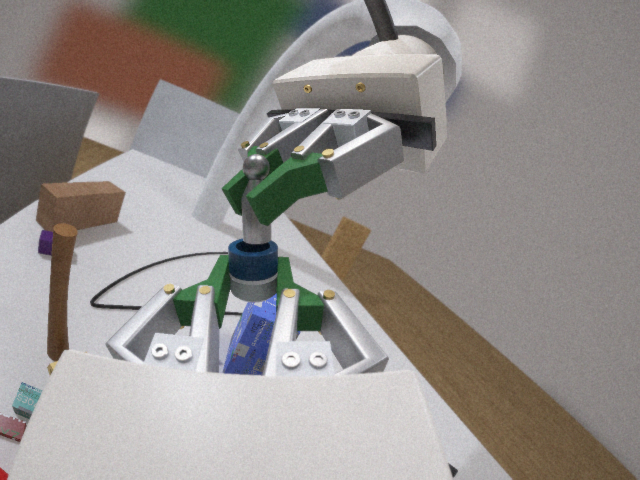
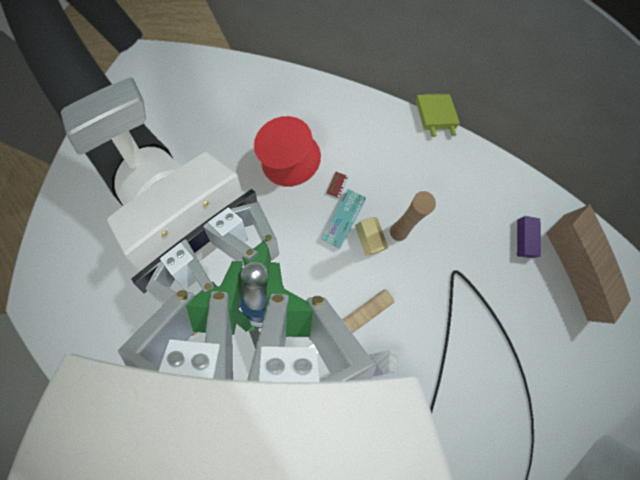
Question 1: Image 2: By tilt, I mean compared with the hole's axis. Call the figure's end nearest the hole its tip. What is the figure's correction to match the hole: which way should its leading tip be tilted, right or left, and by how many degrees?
Right, 2 degrees

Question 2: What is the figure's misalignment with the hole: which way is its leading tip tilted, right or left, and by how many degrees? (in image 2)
Left, 2 degrees

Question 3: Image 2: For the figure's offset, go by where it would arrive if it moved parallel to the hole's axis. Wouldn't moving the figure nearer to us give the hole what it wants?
No

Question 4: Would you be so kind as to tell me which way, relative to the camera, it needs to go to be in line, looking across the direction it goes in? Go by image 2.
Away from the camera

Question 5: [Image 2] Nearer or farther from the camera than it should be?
nearer

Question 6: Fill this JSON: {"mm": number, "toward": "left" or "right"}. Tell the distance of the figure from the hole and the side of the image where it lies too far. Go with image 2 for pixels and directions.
{"mm": 1, "toward": "left"}
